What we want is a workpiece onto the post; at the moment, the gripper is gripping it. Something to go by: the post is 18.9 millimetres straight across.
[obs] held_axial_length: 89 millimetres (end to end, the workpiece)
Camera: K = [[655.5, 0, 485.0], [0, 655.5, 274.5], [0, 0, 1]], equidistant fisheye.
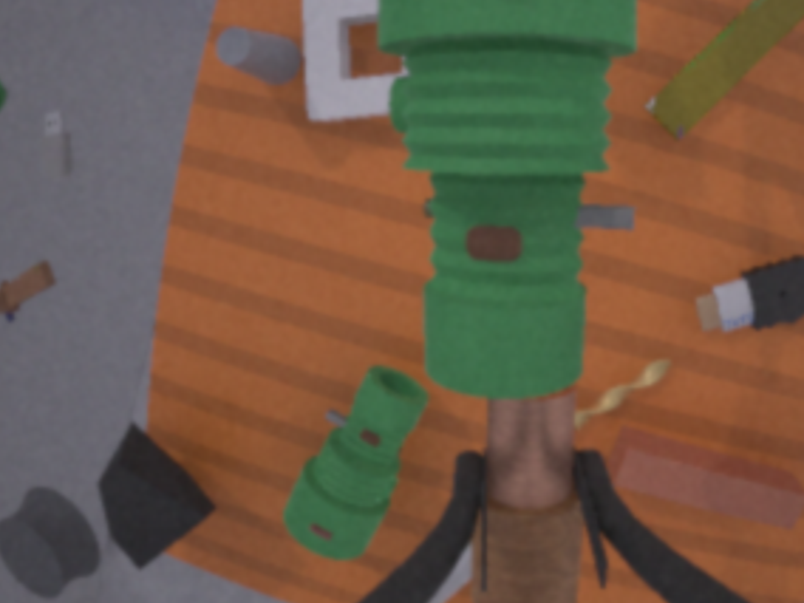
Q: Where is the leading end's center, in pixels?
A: (503, 367)

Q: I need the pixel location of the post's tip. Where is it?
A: (531, 383)

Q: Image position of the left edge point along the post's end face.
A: (486, 383)

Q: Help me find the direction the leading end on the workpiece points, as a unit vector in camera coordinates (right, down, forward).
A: [-0.01, 0.97, 0.23]

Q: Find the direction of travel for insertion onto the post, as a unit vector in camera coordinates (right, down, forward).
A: [0.00, 0.98, 0.19]

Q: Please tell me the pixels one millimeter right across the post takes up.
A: 4.8

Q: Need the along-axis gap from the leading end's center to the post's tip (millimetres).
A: 7 mm

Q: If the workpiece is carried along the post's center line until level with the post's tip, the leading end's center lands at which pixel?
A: (503, 401)

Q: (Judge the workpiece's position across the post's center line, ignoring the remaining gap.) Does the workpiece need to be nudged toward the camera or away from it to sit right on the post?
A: Away from it

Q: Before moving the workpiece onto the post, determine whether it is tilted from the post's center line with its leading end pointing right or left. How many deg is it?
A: 0°

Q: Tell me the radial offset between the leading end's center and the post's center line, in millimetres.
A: 11 mm
